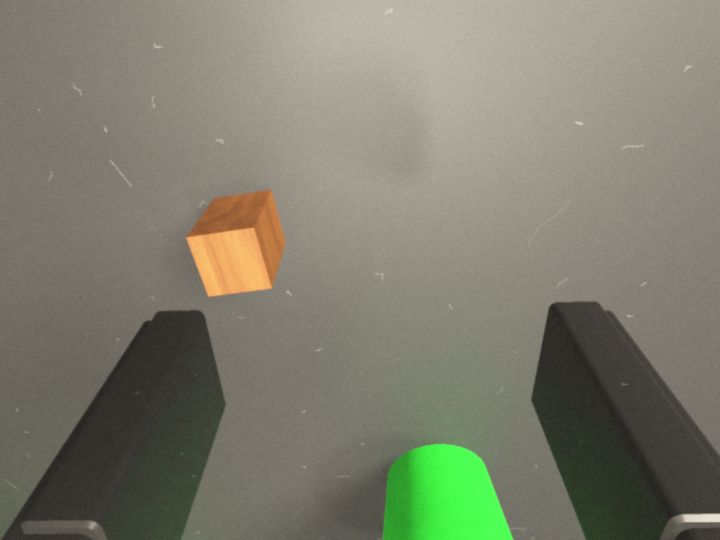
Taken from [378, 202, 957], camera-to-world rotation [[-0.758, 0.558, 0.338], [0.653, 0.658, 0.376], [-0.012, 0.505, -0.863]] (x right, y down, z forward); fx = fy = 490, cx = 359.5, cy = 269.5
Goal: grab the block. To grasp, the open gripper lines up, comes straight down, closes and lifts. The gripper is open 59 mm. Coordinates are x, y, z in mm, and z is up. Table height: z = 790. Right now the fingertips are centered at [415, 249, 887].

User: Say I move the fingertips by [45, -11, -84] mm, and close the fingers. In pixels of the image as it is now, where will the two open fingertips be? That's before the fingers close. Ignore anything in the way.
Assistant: [171, 246] and [337, 242]

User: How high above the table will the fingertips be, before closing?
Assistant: 13 mm

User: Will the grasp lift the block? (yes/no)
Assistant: yes

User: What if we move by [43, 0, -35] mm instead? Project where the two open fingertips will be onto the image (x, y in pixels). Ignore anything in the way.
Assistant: [148, 352] and [362, 348]

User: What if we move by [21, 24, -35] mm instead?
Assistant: [266, 366] and [479, 362]

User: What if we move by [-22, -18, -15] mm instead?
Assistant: [244, 188] and [570, 178]
